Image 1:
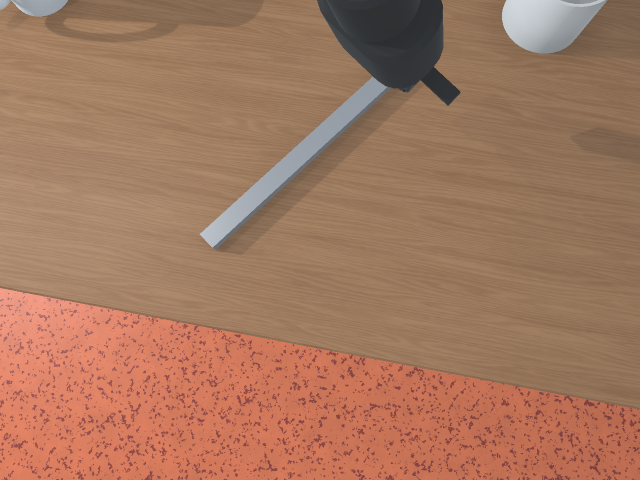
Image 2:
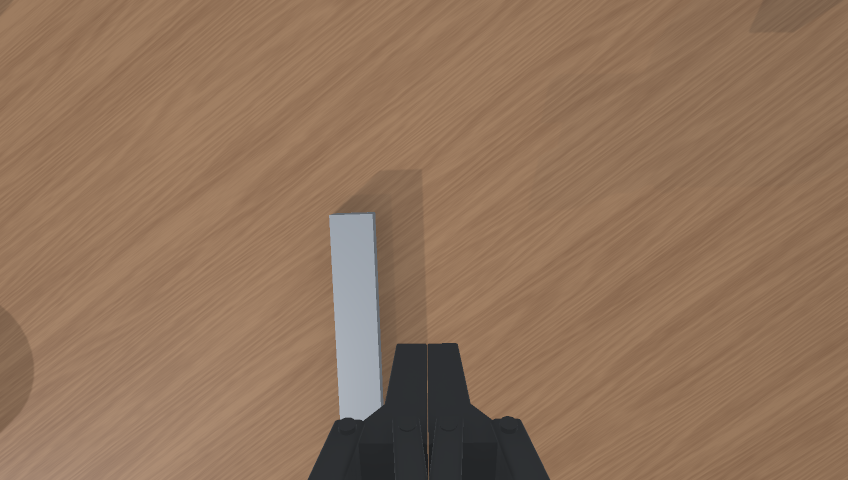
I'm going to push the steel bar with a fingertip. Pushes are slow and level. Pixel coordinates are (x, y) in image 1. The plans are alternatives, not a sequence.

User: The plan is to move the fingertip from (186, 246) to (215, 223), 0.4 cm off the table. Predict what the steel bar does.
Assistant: It slides along with almost no turn.

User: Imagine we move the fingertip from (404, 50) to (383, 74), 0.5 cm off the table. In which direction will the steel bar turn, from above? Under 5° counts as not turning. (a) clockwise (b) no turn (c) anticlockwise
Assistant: b

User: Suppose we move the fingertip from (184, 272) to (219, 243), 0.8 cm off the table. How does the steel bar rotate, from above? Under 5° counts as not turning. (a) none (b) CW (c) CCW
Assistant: a

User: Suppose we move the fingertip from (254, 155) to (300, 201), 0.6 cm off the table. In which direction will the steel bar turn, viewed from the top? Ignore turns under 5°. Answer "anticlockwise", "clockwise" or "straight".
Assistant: anticlockwise

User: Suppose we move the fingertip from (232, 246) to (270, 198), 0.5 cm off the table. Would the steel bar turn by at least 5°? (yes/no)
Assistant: no
